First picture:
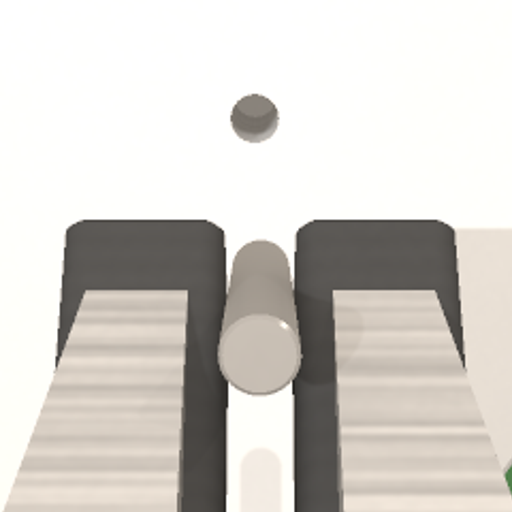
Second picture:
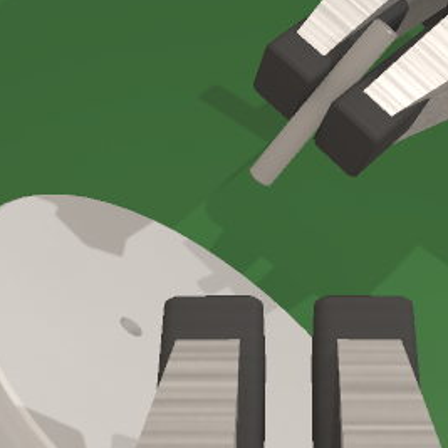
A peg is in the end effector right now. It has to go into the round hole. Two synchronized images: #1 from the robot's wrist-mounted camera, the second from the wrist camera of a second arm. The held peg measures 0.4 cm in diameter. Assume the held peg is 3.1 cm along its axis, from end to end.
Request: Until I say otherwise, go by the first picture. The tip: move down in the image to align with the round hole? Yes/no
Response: no
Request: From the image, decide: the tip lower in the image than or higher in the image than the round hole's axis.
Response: lower
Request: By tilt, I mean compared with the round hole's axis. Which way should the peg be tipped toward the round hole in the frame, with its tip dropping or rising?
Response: rising
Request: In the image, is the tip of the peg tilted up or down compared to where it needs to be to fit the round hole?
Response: down
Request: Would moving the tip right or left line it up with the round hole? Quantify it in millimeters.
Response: 0 mm
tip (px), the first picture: (260, 268)
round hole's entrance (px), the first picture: (254, 118)
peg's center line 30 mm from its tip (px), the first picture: (259, 351)
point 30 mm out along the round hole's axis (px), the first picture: (253, 185)
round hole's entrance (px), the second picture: (131, 326)
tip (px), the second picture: (259, 177)
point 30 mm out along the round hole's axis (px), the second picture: (243, 190)
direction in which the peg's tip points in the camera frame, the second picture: [-0.60, 0.60, 0.53]
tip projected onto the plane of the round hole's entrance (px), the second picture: (143, 317)
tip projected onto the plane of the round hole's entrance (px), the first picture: (260, 179)
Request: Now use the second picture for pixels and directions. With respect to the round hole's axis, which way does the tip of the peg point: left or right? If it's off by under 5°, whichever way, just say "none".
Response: none
